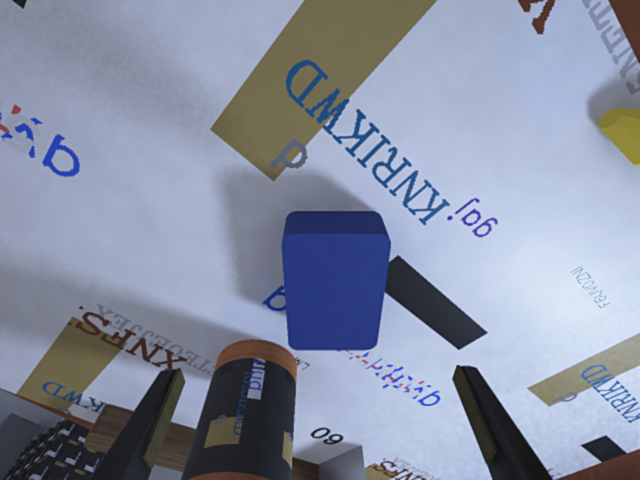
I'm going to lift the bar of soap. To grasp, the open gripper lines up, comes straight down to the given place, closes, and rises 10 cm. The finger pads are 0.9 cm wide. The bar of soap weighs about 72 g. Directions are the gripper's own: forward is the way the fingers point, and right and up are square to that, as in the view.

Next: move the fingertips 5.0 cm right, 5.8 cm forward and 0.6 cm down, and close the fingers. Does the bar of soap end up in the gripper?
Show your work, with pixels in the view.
Open fingertips: (314, 287) and (505, 285)
Their height above the table: 1.2 cm
Way in: a finger hits the bar of soap at (312, 306).
Answer: No

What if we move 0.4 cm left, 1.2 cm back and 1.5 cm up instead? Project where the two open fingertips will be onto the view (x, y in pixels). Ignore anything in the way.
(148, 377) and (465, 373)

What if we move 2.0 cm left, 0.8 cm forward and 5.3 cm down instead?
(170, 429) and (383, 427)

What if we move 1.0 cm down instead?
(189, 390) and (448, 387)

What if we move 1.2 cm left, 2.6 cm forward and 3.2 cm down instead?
(191, 370) and (399, 367)

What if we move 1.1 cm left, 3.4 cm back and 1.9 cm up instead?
(82, 442) and (473, 437)

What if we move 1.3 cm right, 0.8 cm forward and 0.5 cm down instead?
(224, 364) and (475, 361)

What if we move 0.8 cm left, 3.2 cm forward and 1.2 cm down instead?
(194, 333) and (407, 331)

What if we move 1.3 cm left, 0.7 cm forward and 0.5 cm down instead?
(160, 368) and (413, 365)
